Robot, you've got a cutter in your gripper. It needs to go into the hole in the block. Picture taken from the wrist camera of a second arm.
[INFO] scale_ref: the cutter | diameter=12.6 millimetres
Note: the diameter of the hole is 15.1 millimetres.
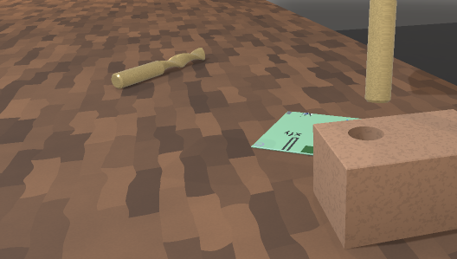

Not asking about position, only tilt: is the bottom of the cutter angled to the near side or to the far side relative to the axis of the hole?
Near side
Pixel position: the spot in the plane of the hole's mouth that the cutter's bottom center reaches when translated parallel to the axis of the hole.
x=377, y=103
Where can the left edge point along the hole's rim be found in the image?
x=348, y=132
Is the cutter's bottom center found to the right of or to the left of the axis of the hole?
Right
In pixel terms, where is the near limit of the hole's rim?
x=365, y=140
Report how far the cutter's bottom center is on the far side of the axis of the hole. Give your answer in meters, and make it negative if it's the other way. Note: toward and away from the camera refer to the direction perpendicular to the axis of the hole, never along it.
0.038
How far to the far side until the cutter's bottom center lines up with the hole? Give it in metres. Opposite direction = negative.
-0.038
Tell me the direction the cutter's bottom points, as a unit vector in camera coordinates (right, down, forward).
[-0.03, 0.98, 0.20]
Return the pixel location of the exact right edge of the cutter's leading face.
x=388, y=102
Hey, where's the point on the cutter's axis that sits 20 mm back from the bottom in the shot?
x=379, y=60
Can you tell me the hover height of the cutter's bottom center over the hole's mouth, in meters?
0.001
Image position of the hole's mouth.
x=366, y=133
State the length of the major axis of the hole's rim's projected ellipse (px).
36
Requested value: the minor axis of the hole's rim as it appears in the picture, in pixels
14
